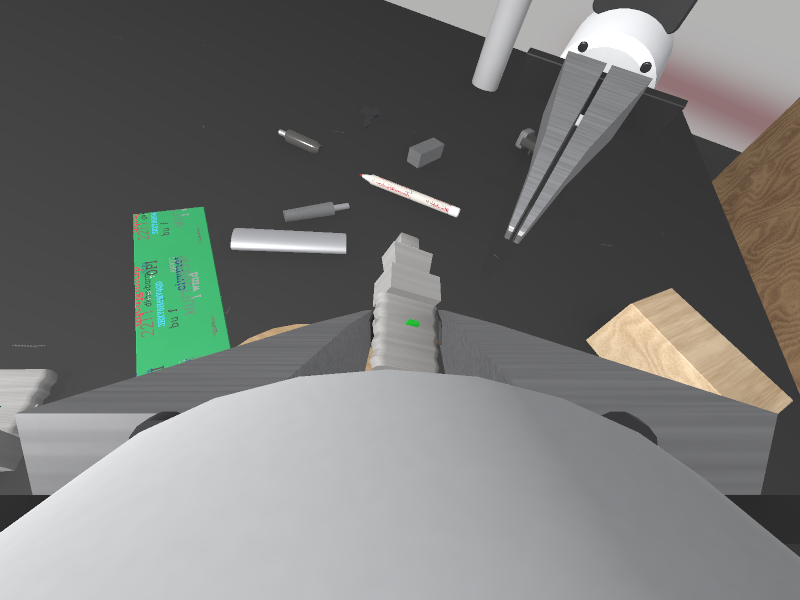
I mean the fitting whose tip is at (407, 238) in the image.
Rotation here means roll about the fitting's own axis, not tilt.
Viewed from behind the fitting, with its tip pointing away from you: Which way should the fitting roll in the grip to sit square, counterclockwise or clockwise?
Counterclockwise
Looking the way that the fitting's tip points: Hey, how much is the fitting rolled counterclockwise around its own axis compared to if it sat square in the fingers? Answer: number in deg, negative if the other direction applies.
-28
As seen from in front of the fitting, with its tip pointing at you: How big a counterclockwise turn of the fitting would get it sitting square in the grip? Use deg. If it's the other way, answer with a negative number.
-28
